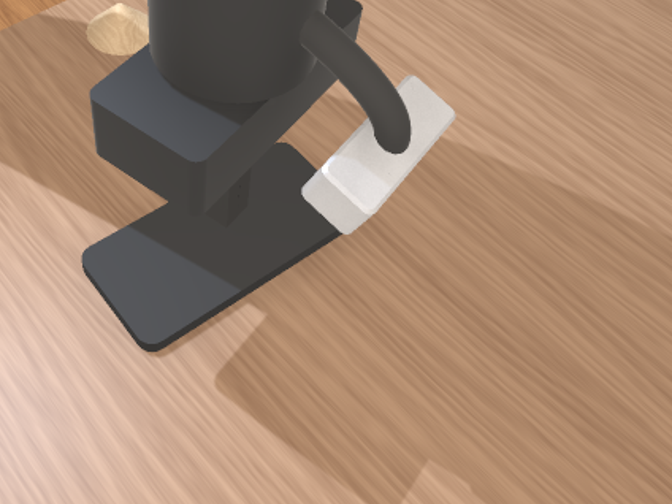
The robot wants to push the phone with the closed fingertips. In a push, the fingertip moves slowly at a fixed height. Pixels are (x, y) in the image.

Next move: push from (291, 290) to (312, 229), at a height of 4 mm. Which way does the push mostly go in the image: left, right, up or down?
up

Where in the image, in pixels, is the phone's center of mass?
(222, 238)

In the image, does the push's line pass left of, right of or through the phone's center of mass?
Right of it

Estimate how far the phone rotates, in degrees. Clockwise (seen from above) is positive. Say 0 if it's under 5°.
-13
